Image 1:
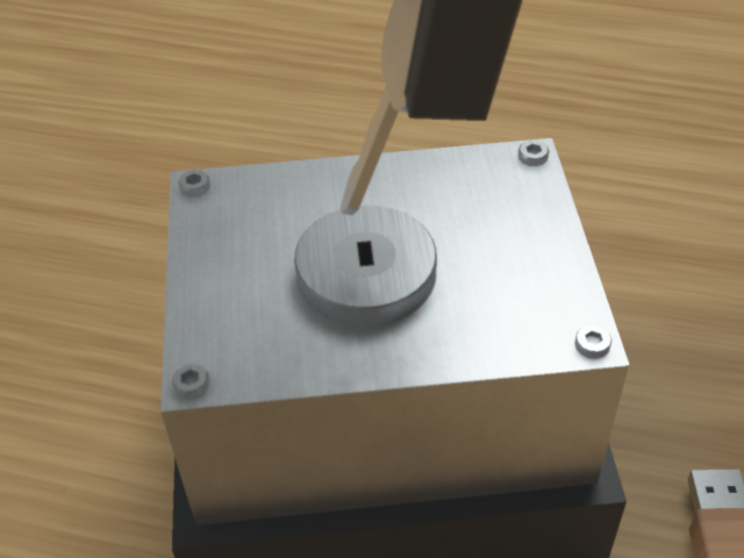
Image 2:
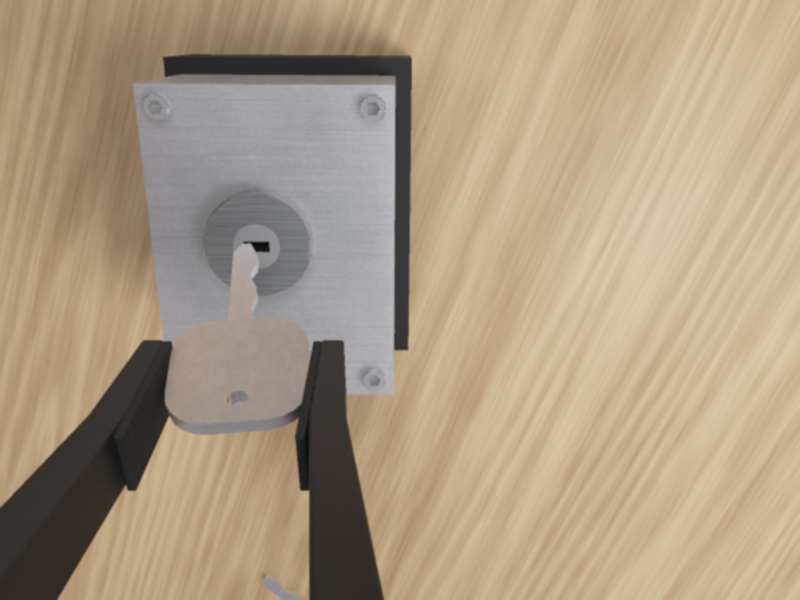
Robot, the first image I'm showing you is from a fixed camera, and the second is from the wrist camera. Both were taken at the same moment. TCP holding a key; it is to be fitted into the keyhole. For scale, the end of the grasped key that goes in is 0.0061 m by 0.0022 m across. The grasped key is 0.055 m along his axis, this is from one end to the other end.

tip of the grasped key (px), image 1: (346, 211)
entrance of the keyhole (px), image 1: (365, 253)
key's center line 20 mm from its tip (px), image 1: (381, 123)
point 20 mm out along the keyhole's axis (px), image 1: (362, 178)
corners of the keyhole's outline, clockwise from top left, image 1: (356, 242), (371, 240), (374, 265), (359, 266)
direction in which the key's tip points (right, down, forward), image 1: [-0.33, 0.74, 0.58]
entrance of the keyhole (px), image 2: (256, 246)
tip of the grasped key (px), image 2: (247, 247)
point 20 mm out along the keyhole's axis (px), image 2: (240, 270)
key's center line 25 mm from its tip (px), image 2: (243, 317)
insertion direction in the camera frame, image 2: [0.00, -0.35, 0.94]
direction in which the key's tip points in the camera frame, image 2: [-0.12, -0.67, 0.74]
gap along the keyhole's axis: 12 mm
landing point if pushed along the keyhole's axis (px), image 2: (256, 234)
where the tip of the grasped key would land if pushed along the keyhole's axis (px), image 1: (348, 254)

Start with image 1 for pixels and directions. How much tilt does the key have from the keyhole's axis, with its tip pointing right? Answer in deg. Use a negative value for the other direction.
-21.0

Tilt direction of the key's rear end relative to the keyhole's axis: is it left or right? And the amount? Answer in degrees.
21.0° right

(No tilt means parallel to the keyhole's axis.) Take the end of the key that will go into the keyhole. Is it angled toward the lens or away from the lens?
Toward the lens

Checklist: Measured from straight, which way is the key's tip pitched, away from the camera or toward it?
The tip is pitched 8.9° toward the camera.

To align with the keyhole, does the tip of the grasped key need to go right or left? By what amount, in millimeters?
3 mm right

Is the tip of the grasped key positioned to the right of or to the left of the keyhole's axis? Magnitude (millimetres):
3 mm left
